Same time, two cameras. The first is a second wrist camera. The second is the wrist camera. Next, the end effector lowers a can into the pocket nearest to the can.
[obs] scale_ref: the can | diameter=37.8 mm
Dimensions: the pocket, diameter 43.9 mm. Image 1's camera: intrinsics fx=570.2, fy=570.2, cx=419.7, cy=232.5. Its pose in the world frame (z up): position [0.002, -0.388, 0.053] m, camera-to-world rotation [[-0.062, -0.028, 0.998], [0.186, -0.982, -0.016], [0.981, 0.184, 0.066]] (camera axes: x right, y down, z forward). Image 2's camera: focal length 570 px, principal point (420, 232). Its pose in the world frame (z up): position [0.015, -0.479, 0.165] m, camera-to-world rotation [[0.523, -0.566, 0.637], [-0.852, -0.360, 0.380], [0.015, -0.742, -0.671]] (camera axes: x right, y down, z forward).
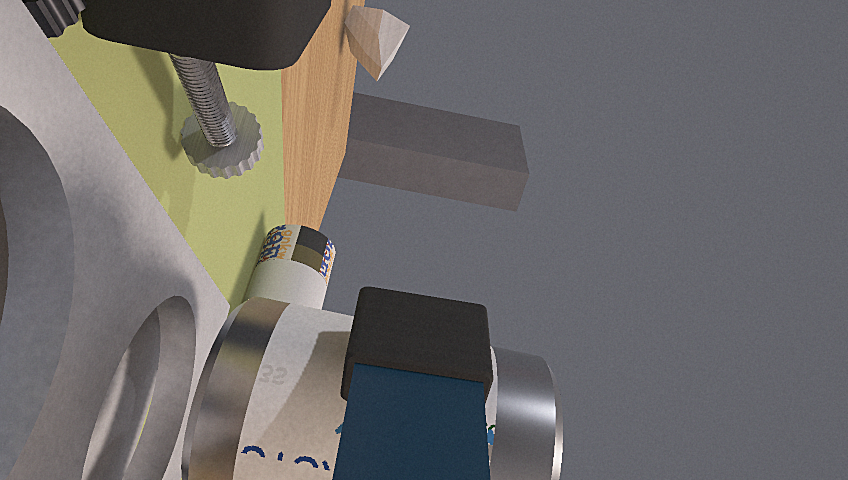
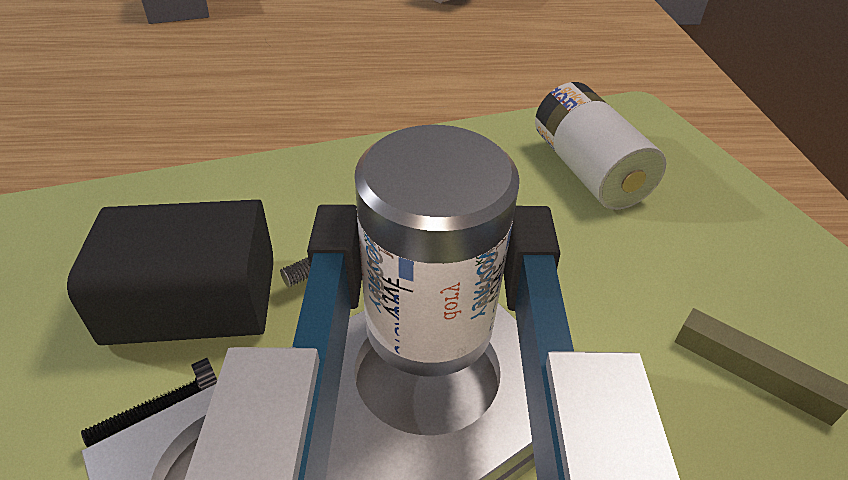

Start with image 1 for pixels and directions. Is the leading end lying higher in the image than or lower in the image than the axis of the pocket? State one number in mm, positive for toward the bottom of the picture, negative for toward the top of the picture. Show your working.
Leading end at (220, 392), pocket at (148, 420)
Gap along the axis ≈ 9.6 mm
Pushed straight in, it lands at (169, 384)
Its miss has a component of 39.4 px toward the top of the picture
Scale that way ≈ 5.96 px/mm
Offset = 39.4 / 5.96 = 6.6 mm
Final answer: -6.6
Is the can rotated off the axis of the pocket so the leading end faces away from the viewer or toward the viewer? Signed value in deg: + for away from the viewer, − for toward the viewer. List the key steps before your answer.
If it were straight, the can would be seen about 78° from end-on
It's seen about 77° from end-on
Its rear end leans 78 - 77 = 1° toward the viewer, so its leading end points away from the viewer
Final answer: 1
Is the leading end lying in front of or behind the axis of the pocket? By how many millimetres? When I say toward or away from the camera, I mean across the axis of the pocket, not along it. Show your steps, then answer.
Image 1: leading end at (220, 392), pocket at (148, 420)
Image 2: leading end at (429, 324), pocket at (427, 367)
Let g be the gap along the axis, d the offset away from image 1's camera, and s the offset downward in image 1
s ≈ -6.6 mm
In image 1 it looks 10.7 mm out along the axis: 0.96 g + 0.29 d + 0.01 s = 10.7
In image 2 it looks -0.1 mm across the axis (right is positive): 0.77 d + 0.64 s = -0.1
Solving: g = 9.6 mm, d = 5.4 mm
Final answer: behind, 5.4 mm
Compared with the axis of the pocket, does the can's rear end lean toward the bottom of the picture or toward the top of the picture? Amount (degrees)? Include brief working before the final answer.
Leading end at (220, 392)
50 mm back along its center line: (480, 446)
If it were straight, that would be at (480, 435)
The difference has a component of 10.4 px toward the bottom of the picture
At about 5.51 px/mm, that's 10.4 / 5.51 = 1.9 mm
Its rear end leans asin(1.9 / 50) = 2° that way, so its leading end points toward the top of the picture
Final answer: down, 2°
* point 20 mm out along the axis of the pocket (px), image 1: (263, 439)
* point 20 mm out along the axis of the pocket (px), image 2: (429, 325)
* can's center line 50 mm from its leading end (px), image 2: (435, 200)
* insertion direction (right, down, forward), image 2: [-0.01, 0.74, 0.67]
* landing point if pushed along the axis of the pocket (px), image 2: (428, 344)
